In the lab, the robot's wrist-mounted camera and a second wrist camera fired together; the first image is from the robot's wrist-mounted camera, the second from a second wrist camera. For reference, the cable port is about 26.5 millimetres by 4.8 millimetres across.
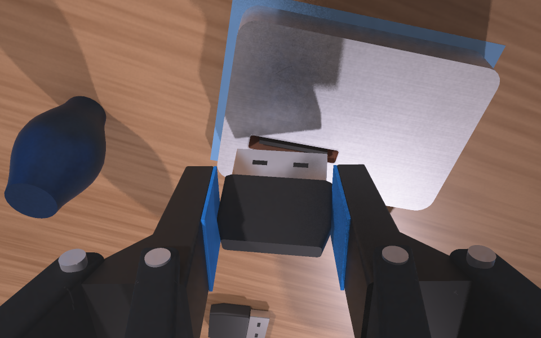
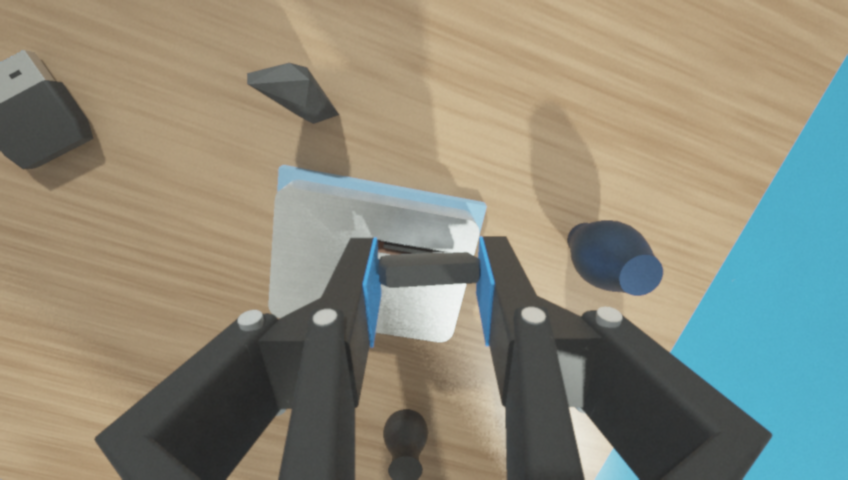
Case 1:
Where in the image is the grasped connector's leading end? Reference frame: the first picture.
(281, 155)

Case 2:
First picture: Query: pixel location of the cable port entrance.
(293, 149)

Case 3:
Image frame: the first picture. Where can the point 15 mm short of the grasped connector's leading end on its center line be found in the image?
(276, 198)

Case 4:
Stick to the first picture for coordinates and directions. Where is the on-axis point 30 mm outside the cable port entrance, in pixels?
(294, 220)

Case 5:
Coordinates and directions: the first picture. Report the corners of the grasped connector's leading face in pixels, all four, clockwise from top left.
(236, 147), (327, 153), (326, 162), (238, 156)

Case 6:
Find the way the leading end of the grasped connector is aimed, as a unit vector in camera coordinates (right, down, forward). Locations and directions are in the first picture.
[0.11, -0.80, 0.59]

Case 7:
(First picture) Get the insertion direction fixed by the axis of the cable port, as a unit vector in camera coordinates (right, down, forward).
[0.03, -0.61, 0.79]

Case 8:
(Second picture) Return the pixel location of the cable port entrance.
(412, 252)

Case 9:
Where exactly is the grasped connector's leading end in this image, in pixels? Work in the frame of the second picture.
(422, 259)

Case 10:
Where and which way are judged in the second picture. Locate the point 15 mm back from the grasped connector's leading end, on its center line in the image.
(427, 266)

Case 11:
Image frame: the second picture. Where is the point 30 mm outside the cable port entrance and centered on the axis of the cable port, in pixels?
(412, 294)

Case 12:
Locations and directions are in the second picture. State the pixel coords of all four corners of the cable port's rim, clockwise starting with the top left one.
(376, 239), (450, 252), (447, 264), (374, 251)

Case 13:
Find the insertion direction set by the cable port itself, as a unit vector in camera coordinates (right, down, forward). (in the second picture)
[-0.02, -0.36, 0.93]

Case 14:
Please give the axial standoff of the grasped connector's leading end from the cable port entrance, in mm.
4.1 mm

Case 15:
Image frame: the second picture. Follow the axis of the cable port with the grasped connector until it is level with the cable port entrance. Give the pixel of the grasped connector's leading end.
(422, 254)

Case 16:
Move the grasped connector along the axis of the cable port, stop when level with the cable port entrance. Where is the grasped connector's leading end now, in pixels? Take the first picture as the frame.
(282, 146)

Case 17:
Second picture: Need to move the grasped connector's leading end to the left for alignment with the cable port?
yes

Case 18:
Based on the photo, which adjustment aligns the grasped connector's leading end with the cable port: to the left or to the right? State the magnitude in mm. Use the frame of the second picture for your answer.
left, 3.4 mm

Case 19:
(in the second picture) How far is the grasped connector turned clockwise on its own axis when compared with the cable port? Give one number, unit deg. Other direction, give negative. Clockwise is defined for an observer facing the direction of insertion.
-12

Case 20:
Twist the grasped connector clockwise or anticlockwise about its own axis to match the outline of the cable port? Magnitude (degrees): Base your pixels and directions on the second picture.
clockwise, 12 degrees

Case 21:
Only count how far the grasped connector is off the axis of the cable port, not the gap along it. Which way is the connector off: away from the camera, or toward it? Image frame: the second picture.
away

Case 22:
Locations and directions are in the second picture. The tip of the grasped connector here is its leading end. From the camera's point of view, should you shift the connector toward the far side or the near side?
The near side

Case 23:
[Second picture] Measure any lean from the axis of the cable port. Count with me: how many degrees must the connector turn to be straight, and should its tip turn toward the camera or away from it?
16 degrees, toward the camera.

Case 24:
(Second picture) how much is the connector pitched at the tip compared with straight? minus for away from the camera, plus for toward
-16°

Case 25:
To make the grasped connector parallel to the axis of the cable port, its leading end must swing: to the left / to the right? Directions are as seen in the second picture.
right
